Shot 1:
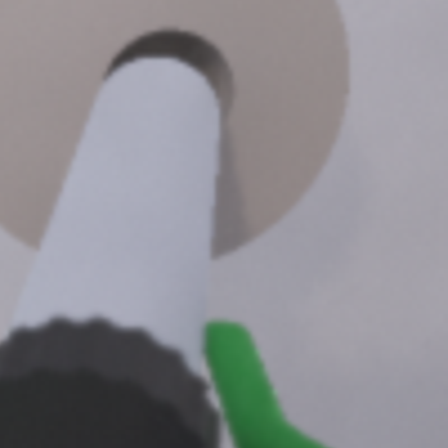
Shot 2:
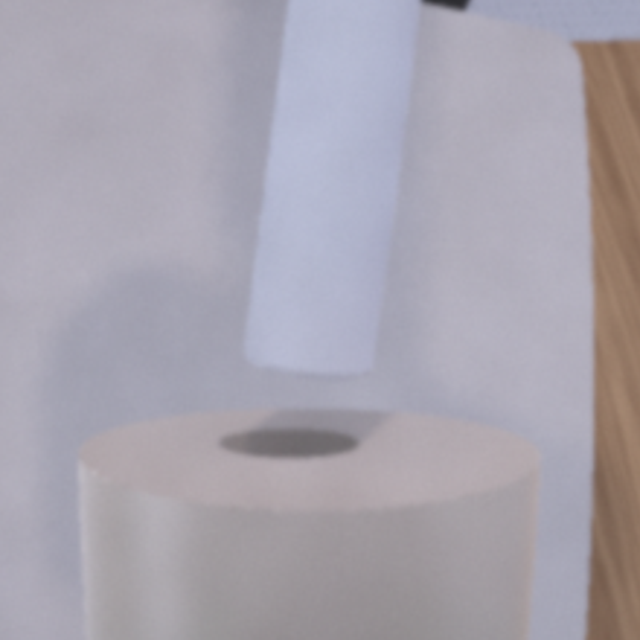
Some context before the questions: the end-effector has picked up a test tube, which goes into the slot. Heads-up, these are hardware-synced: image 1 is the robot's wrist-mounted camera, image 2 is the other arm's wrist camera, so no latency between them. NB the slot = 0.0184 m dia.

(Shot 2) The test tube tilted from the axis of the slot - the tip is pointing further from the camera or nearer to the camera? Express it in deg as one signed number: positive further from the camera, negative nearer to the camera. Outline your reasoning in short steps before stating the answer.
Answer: If it were straight, the test tube would be seen about 83° from end-on
It's seen about 79° from end-on
Its back end leans 83 - 79 = 4° nearer to the camera, so its tip points further from the camera
Answer: 4

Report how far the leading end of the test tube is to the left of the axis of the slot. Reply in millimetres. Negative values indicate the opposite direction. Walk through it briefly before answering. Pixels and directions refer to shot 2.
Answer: Tip at (306, 366), slot at (289, 442)
Gap along the axis ≈ 10.0 mm
Pushed straight in, it lands at (306, 444)
Its miss has a component of 16.8 px to the right
Scale that way ≈ 7.79 px/mm
Offset = 16.8 / 7.79 = 2.2 mm
Answer: -2.2
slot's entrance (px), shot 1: (168, 93)
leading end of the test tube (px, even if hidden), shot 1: (157, 115)
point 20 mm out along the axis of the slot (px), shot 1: (183, 139)
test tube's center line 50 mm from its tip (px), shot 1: (124, 264)
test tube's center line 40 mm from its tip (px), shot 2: (348, 51)
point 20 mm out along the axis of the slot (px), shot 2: (290, 287)
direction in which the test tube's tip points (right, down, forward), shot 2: [-0.13, 0.99, 0.08]
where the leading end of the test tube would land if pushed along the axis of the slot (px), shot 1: (150, 93)
